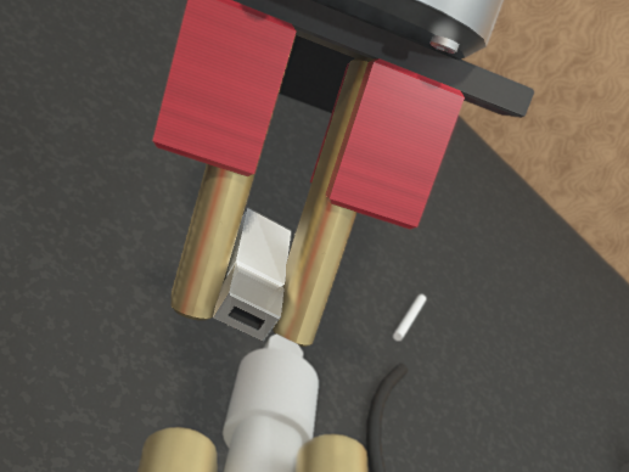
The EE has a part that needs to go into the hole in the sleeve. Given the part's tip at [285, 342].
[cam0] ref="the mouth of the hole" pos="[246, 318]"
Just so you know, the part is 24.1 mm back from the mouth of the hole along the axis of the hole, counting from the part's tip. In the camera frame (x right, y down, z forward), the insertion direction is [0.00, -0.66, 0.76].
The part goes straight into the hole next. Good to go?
Not yet. Swing the part's rear end 3 degrees right and 3 degrees farther from the camera, pivoting on its tip. Turn it 2 degrees clockwise, as seen from its rear end. Shift the part 7 mm left and 15 mm farther from the camera. Then push it straight in.
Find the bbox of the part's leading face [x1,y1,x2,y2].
[272, 334, 297, 350]
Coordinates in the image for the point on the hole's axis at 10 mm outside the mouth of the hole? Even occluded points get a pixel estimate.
[240, 350]
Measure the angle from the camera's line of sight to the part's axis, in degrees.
36
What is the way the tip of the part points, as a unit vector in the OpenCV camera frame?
[0.04, -0.61, 0.80]
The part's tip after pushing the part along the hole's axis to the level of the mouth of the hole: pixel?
[293, 261]
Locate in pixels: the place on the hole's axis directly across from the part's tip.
[231, 401]
